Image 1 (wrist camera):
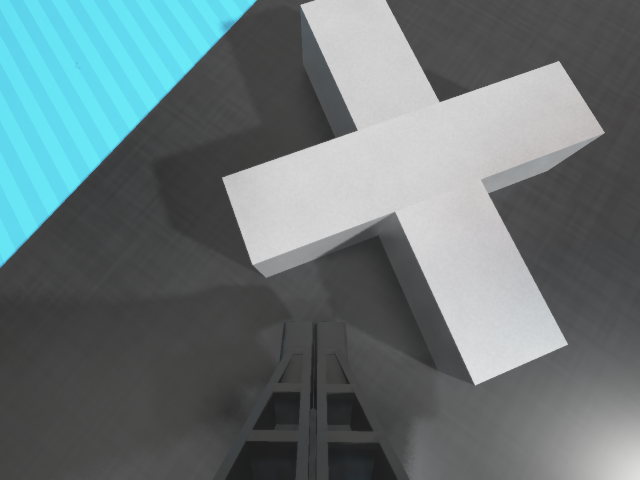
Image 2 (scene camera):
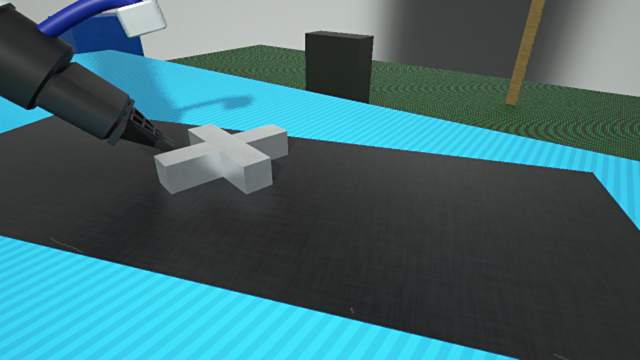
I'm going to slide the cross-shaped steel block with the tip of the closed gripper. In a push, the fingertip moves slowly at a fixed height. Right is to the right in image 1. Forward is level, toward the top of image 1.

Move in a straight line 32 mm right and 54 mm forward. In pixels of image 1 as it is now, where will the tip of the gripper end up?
(410, 165)

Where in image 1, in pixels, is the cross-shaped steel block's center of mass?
(406, 173)

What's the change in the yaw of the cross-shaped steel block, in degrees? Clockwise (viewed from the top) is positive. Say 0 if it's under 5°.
0

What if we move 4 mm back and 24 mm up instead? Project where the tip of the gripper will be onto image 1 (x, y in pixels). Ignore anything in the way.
(314, 353)

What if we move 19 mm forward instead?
(314, 269)

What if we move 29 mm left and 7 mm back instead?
(216, 358)

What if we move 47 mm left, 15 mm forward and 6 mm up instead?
(151, 278)
